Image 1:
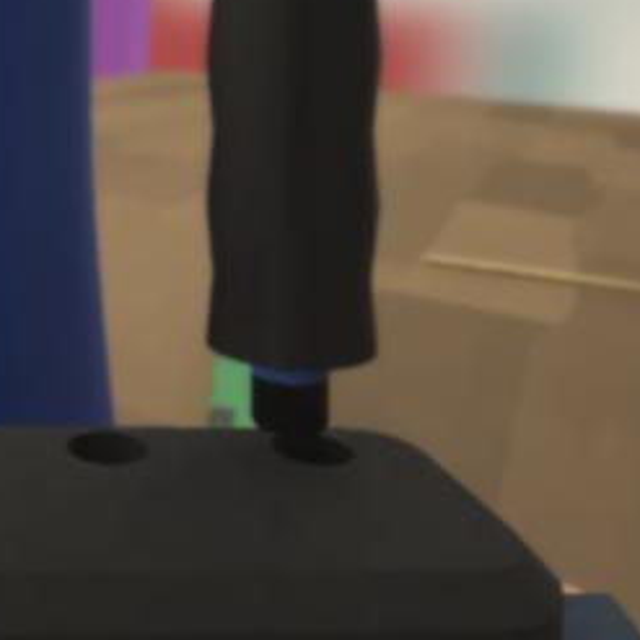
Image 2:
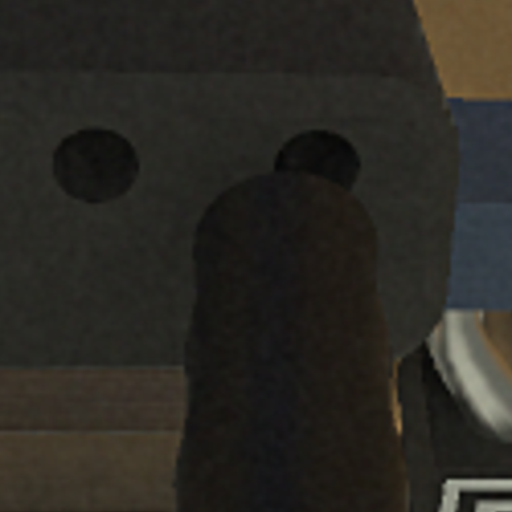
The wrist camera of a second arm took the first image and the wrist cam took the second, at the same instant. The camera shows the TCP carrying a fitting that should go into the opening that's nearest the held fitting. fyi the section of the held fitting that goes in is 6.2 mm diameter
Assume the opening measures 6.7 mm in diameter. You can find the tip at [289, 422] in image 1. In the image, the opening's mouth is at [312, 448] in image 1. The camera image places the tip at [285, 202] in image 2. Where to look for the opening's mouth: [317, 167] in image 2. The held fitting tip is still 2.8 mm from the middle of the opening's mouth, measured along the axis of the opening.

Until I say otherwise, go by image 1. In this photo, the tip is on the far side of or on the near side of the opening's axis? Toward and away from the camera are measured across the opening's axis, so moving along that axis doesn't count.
Near side
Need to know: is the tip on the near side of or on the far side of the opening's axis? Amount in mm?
2 mm to the near side
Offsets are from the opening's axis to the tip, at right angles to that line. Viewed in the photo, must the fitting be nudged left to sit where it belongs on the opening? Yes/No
No
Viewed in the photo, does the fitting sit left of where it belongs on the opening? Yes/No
Yes
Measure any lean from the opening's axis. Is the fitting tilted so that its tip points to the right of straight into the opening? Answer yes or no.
yes
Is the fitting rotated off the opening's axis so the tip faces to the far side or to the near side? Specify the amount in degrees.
1.1 degrees to the far side
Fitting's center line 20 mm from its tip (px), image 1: [291, 179]
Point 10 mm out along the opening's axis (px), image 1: [318, 331]
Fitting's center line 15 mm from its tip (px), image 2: [287, 325]
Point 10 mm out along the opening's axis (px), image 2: [327, 240]
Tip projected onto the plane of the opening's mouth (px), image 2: [283, 183]
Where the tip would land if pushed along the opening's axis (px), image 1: [287, 455]
